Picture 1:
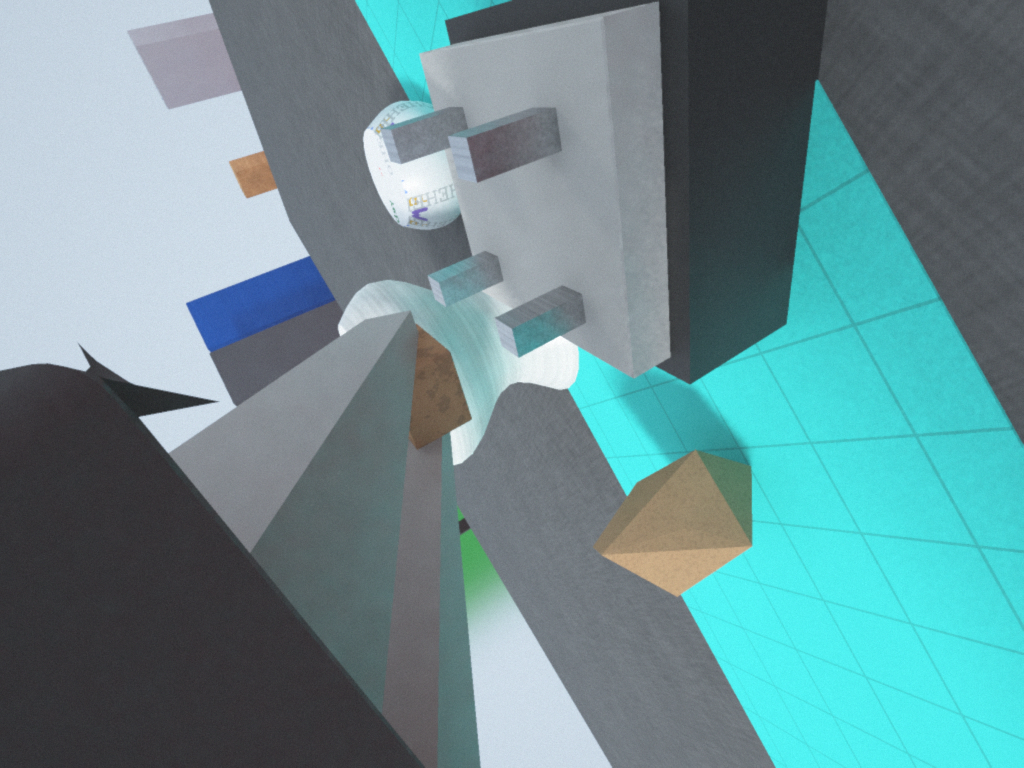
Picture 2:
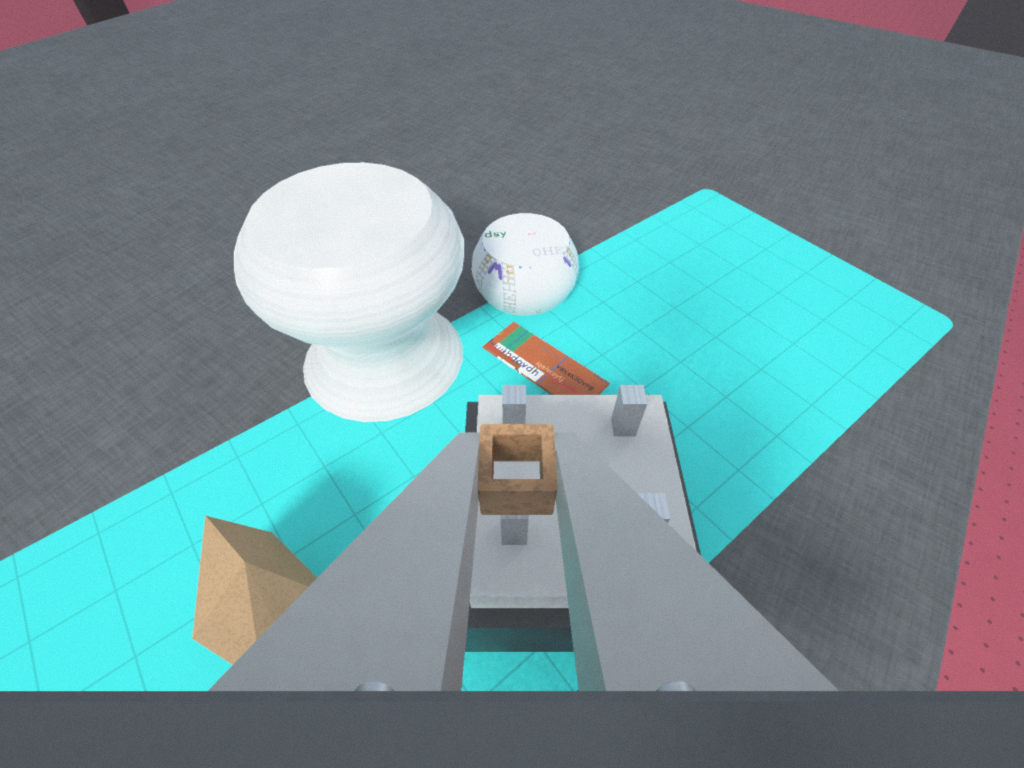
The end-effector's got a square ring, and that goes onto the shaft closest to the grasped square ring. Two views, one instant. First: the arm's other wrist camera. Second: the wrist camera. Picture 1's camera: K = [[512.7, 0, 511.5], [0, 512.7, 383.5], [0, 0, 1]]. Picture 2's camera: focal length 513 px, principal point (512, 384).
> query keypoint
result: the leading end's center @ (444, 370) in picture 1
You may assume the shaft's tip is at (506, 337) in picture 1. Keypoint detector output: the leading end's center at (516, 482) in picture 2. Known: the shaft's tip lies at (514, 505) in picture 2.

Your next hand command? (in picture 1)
It's lined up and straight, so push it straight on.
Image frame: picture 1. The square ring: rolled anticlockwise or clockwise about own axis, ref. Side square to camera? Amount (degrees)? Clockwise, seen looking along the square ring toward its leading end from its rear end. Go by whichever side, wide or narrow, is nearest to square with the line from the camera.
Clockwise, 32 deg
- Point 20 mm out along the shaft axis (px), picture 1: (444, 369)
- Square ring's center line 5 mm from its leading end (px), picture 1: (427, 379)
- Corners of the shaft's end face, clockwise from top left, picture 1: (494, 317), (511, 328), (518, 358), (501, 346)
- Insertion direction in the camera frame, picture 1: [0.83, -0.45, 0.33]
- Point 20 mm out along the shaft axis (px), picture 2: (514, 478)
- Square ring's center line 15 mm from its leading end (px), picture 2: (517, 458)
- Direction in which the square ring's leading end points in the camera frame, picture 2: [0.00, 0.61, 0.79]
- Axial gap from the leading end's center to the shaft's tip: 21 mm
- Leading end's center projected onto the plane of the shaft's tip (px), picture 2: (516, 510)
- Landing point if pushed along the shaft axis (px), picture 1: (509, 337)
